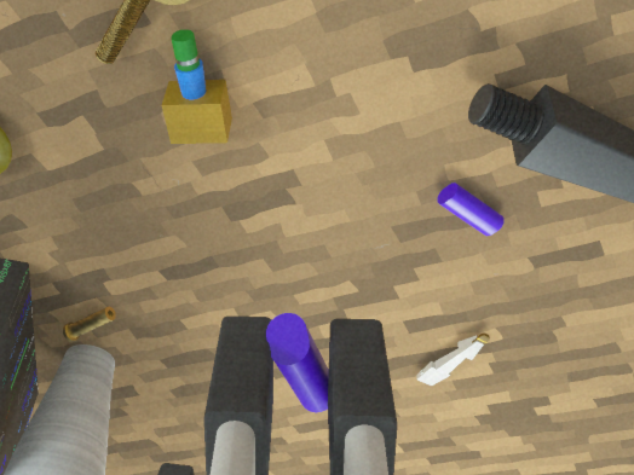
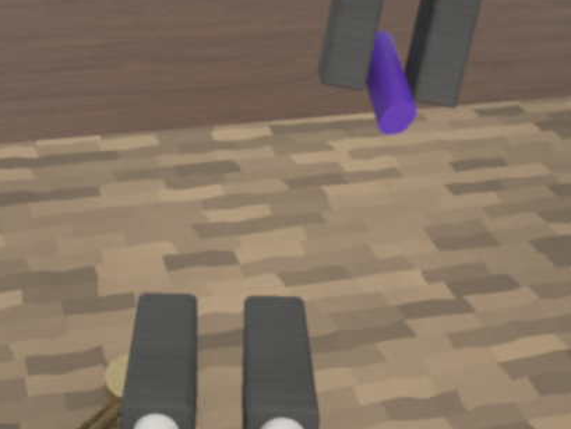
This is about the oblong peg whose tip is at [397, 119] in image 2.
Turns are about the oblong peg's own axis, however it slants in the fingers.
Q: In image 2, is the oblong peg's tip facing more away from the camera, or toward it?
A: toward
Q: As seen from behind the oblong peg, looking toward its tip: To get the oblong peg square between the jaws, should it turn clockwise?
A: yes
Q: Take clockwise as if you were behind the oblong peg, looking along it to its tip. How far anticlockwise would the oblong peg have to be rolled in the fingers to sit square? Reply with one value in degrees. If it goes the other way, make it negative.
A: -12
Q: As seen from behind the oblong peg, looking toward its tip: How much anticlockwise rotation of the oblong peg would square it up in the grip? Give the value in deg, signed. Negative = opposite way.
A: -12
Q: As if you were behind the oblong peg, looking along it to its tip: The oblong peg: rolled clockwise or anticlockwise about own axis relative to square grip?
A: anticlockwise
